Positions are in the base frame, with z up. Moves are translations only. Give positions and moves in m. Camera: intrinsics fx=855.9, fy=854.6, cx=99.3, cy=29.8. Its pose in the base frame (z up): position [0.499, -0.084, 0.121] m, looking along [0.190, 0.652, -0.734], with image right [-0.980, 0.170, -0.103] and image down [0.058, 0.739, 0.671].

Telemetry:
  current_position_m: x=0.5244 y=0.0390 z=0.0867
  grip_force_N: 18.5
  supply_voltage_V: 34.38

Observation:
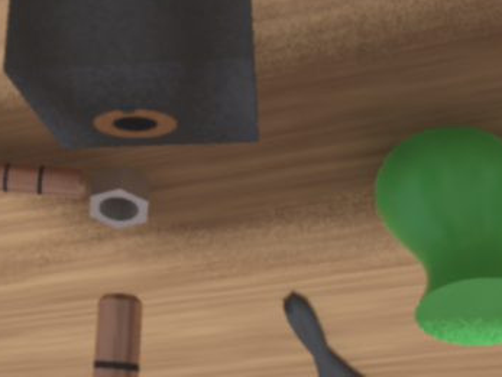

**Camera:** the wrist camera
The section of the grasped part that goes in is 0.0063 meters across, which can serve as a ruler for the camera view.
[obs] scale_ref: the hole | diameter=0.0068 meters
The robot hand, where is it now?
x=0.5244 y=0.0390 z=0.0867
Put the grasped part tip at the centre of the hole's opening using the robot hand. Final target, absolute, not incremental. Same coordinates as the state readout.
x=0.5215 y=0.0235 z=0.0682
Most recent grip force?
18.5 N
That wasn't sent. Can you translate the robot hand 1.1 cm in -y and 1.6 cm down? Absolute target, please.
x=0.5244 y=0.0280 z=0.0707
